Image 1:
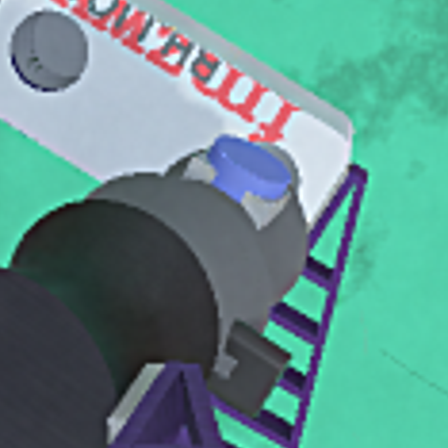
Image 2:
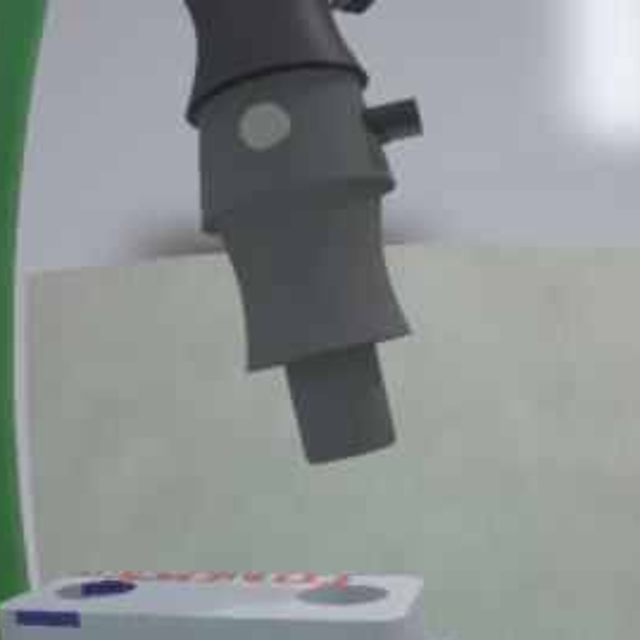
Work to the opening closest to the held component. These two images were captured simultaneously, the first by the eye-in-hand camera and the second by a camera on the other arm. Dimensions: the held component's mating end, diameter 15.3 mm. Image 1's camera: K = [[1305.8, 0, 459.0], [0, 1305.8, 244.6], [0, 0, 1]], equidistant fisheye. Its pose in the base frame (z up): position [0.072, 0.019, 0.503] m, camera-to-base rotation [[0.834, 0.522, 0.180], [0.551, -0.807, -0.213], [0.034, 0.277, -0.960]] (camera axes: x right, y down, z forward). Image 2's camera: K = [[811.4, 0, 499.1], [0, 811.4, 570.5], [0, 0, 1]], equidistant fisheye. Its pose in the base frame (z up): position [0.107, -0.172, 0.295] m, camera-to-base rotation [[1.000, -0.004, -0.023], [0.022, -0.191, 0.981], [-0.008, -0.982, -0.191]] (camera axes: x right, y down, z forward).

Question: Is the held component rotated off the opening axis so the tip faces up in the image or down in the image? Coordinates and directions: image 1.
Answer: down

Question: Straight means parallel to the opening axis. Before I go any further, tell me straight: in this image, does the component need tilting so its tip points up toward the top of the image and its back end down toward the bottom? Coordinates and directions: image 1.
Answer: Yes

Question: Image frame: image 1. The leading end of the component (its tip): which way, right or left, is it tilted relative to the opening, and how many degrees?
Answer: Right, 13°

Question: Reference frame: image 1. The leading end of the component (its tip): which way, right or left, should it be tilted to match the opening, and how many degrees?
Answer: Left, 13°
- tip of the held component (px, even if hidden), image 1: (259, 209)
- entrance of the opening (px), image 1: (258, 181)
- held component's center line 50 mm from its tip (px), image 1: (141, 292)
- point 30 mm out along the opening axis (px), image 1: (240, 224)
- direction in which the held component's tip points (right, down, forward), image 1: [0.18, -0.25, 0.95]
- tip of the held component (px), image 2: (352, 452)
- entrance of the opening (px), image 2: (342, 594)
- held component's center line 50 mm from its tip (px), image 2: (288, 158)
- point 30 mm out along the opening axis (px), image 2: (339, 411)
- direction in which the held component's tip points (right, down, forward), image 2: [0.20, 0.94, 0.27]
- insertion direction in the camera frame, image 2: [-0.01, 0.98, 0.19]
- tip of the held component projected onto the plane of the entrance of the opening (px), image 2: (354, 592)
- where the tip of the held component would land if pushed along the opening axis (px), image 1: (271, 177)
